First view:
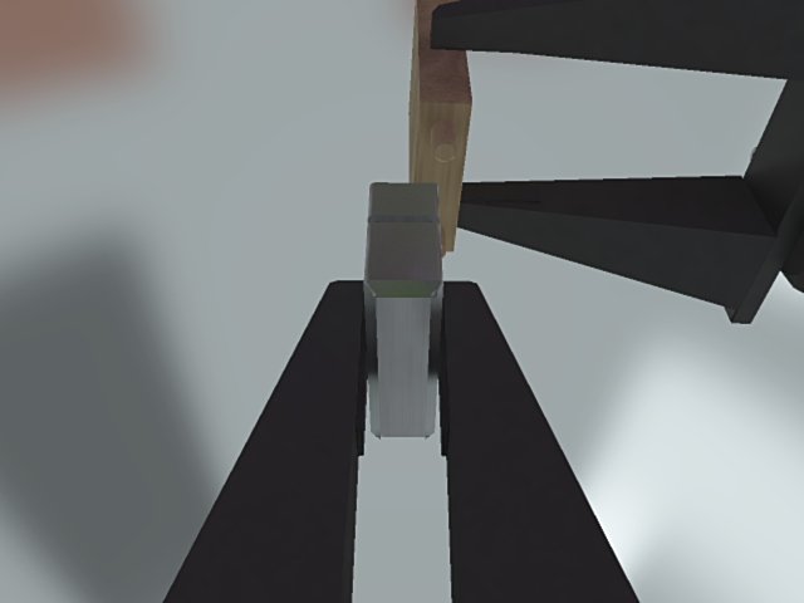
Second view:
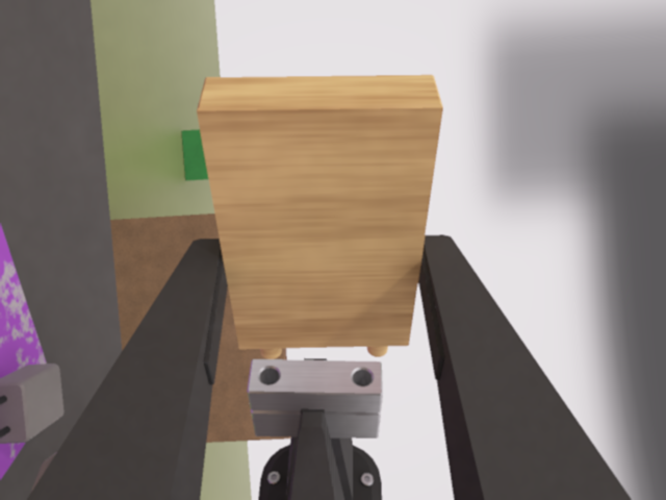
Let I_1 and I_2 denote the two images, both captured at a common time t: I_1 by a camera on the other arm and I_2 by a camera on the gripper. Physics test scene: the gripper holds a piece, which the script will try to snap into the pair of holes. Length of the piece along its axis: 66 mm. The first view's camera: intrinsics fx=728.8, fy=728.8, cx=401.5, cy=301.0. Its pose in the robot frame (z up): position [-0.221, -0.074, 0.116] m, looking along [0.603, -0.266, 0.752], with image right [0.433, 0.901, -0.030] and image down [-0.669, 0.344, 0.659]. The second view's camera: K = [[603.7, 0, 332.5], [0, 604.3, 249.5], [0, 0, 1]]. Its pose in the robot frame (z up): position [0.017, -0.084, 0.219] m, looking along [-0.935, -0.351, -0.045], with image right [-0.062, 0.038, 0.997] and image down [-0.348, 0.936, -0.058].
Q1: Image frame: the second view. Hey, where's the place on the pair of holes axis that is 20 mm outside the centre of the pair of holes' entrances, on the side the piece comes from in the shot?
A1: (314, 327)
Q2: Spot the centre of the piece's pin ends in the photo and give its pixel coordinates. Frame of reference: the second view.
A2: (324, 351)
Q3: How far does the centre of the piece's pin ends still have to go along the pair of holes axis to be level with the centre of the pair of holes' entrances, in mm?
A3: 20.2 mm
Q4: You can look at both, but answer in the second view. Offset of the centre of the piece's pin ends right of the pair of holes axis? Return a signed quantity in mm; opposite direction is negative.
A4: 2.3
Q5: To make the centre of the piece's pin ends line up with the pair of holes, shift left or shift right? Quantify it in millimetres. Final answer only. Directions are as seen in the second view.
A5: left, 2.3 mm
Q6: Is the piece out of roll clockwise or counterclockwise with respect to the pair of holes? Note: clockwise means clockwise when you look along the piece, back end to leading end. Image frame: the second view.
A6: counterclockwise
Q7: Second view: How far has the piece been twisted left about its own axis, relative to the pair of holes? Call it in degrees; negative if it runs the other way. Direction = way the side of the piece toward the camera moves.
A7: -3
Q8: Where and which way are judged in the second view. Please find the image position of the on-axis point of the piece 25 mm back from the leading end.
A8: (323, 276)
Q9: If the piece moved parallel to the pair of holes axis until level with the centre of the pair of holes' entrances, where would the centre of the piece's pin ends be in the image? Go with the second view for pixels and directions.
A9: (325, 399)
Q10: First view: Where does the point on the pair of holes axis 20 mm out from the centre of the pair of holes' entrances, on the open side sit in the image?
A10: (403, 195)
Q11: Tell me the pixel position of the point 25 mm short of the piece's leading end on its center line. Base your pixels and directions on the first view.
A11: (435, 136)
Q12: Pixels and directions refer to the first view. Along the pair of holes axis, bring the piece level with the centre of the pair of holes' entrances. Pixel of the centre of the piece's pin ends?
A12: (443, 277)
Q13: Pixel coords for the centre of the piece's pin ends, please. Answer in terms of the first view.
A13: (439, 206)
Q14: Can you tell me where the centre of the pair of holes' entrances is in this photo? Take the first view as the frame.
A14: (403, 265)
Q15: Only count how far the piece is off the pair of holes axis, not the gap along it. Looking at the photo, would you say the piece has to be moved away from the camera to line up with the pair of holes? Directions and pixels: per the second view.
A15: Yes
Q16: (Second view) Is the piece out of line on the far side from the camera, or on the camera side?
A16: On the camera side, 7.0 mm.
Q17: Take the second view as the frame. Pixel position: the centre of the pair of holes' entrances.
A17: (315, 376)
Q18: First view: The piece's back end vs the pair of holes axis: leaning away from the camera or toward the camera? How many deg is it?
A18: 0 degrees
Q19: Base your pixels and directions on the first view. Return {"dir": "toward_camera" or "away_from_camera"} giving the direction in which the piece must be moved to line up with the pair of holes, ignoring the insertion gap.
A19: {"dir": "toward_camera"}
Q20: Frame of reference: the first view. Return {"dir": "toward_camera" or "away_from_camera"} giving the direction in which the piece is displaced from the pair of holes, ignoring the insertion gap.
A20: {"dir": "away_from_camera"}
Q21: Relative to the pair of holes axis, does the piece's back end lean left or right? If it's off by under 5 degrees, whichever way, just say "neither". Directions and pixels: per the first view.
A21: neither
